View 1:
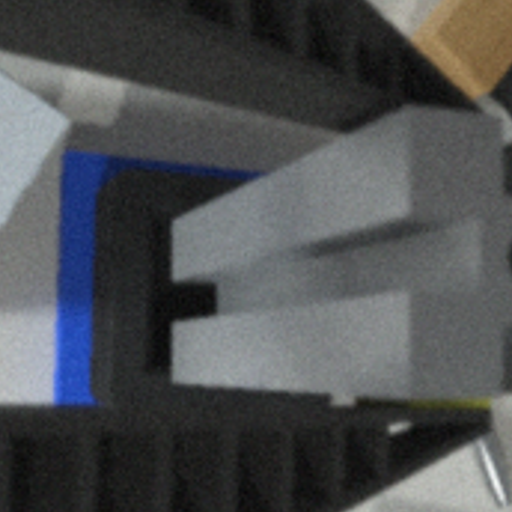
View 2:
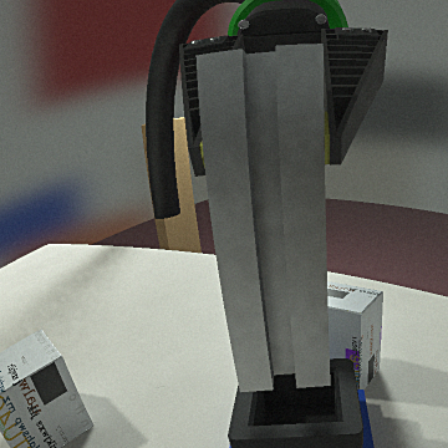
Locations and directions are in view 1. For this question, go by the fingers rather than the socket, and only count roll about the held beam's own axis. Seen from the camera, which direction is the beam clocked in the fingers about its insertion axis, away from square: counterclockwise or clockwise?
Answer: counterclockwise
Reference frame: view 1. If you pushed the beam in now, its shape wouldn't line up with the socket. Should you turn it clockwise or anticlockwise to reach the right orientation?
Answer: Turn it clockwise.
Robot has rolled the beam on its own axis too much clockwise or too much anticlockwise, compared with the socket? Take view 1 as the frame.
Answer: anticlockwise
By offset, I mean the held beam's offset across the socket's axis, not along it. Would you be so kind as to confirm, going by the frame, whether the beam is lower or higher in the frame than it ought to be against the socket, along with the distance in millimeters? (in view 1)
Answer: Lower, 3 mm
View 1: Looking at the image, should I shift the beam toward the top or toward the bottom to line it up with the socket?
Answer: Shift it toward the top of the image.
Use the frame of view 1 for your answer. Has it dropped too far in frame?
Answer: Yes
